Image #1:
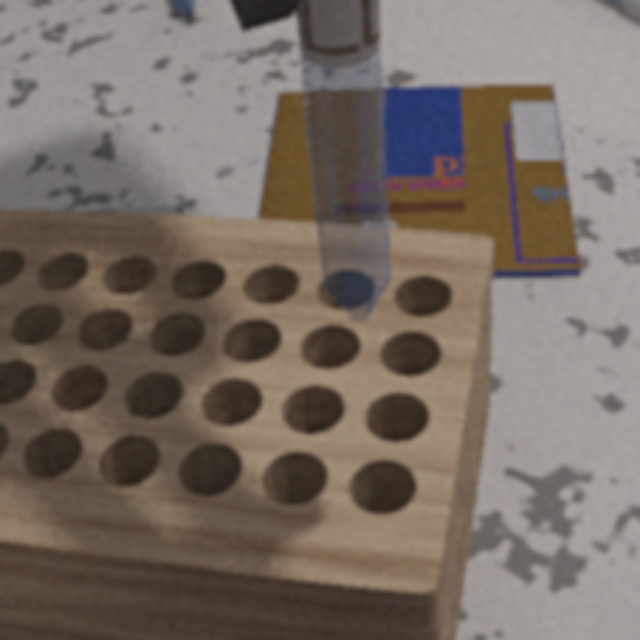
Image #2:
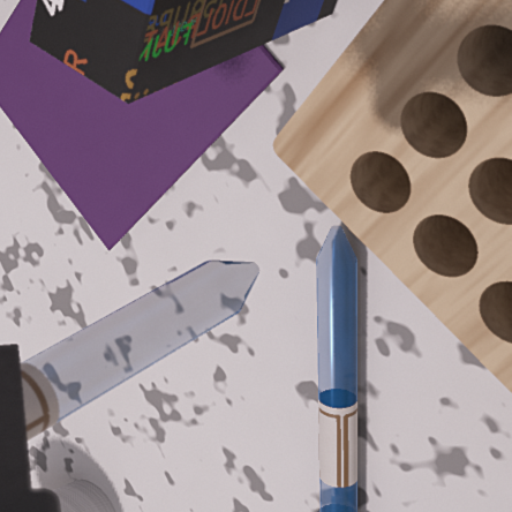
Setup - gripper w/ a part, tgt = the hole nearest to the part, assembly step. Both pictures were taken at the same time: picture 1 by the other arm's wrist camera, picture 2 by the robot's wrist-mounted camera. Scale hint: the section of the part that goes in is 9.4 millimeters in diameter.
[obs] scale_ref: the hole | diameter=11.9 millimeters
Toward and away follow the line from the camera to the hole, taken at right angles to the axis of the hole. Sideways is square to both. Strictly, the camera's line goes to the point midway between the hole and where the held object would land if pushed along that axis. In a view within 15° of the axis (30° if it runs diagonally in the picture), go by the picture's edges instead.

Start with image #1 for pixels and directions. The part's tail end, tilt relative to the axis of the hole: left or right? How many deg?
1° right

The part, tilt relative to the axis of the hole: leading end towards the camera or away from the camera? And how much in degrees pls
2° away

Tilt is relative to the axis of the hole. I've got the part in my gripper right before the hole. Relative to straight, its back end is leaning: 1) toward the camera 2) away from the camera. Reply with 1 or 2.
1

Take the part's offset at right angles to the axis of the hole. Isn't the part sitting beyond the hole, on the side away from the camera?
Yes

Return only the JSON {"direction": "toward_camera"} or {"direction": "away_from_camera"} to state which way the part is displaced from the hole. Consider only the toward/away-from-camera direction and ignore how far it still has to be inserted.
{"direction": "away_from_camera"}
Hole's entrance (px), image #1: (382, 486)
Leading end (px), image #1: (359, 316)
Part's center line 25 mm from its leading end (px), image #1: (349, 188)
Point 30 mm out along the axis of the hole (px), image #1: (370, 372)
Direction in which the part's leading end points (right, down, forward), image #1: [-0.05, 0.58, 0.82]
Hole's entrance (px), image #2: (380, 182)
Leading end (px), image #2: (253, 268)
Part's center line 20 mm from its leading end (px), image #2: (169, 317)
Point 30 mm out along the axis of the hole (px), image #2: (285, 241)
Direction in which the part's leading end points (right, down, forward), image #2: [0.77, -0.33, 0.55]
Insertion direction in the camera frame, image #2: [0.74, -0.34, 0.58]
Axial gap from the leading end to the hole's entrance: 41.1 mm
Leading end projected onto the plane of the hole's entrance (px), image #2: (387, 183)
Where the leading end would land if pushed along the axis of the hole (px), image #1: (378, 480)
